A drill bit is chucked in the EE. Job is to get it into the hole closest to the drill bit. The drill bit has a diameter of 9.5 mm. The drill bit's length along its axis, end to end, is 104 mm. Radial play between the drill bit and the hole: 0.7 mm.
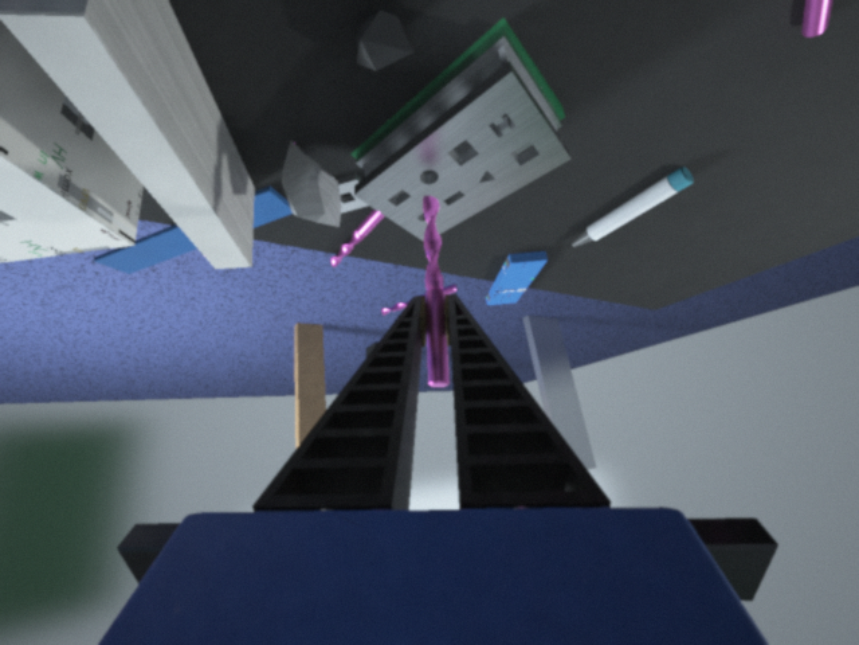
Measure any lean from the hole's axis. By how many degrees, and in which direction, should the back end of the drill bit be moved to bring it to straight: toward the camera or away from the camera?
3°, toward the camera
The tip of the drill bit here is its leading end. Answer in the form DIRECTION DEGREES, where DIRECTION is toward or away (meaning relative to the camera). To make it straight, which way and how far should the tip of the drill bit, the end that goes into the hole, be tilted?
away 3
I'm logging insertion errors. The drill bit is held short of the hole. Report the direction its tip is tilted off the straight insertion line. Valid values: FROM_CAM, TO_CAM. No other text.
TO_CAM
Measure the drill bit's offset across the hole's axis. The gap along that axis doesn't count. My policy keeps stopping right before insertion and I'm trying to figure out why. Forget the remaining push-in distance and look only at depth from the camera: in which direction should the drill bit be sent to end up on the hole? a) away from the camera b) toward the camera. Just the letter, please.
b
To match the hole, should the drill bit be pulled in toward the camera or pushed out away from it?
Pulled in
